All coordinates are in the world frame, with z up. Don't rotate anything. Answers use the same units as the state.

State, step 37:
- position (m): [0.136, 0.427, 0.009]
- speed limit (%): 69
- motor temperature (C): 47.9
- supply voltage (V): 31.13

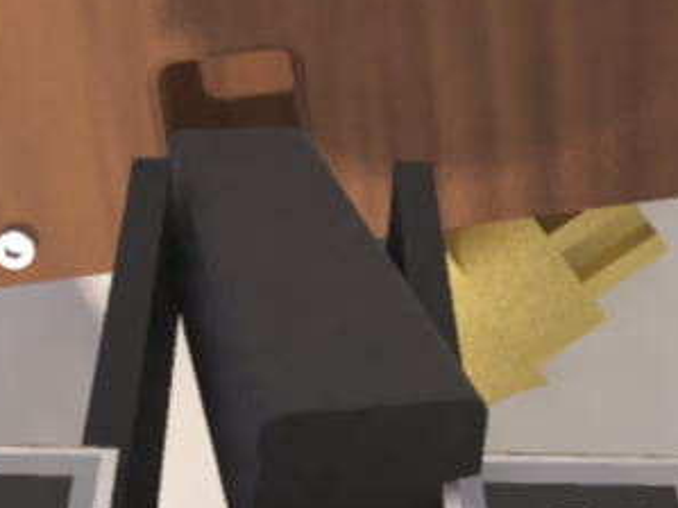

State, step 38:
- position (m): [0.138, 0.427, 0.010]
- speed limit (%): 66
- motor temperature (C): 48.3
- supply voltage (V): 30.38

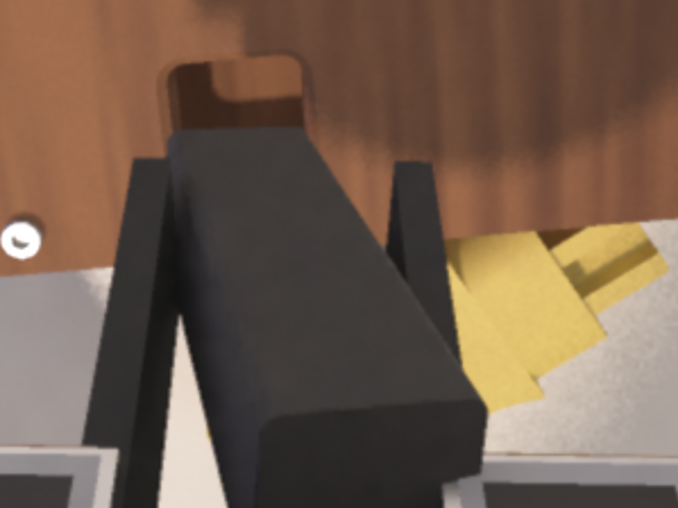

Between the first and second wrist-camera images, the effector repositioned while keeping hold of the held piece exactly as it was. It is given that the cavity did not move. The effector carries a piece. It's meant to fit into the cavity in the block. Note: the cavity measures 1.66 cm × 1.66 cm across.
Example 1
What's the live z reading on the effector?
0.010 m

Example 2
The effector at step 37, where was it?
[0.136, 0.427, 0.009]
